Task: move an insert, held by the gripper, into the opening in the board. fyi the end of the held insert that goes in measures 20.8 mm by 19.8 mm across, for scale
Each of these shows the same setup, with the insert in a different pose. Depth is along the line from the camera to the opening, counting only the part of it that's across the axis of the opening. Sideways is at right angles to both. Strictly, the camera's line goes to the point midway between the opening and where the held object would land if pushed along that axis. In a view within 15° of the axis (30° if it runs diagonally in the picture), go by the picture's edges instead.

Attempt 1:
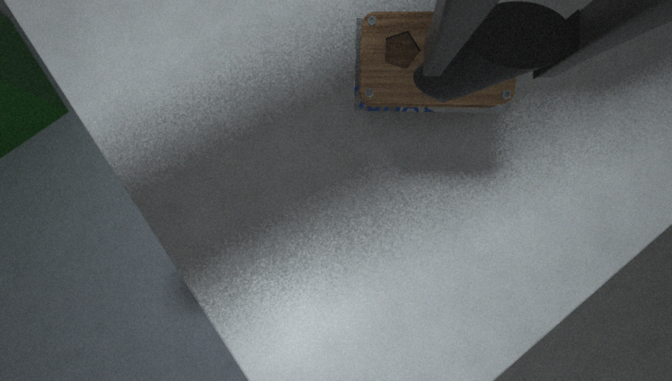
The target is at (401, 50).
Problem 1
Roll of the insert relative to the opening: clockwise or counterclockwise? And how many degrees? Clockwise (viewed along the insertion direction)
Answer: 4° clockwise
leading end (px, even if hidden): (436, 84)
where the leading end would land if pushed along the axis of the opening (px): (431, 88)

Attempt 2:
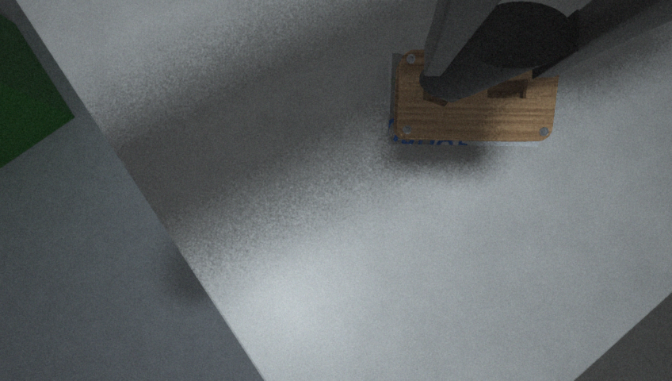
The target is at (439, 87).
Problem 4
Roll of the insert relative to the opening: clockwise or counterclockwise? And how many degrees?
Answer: 0°
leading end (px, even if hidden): (444, 84)
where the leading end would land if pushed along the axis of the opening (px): (439, 87)

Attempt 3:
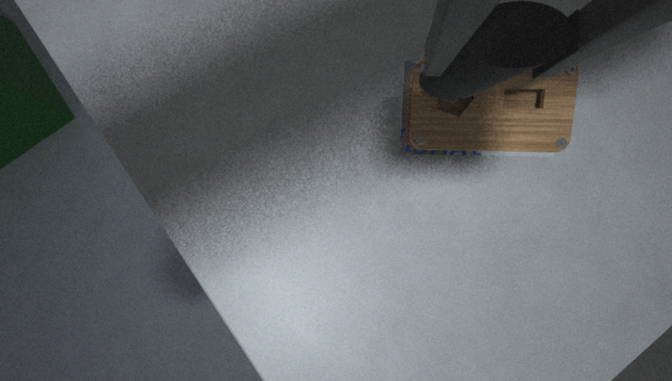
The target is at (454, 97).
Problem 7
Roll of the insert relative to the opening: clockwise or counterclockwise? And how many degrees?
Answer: 0°
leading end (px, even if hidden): (444, 85)
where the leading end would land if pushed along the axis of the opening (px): (442, 86)
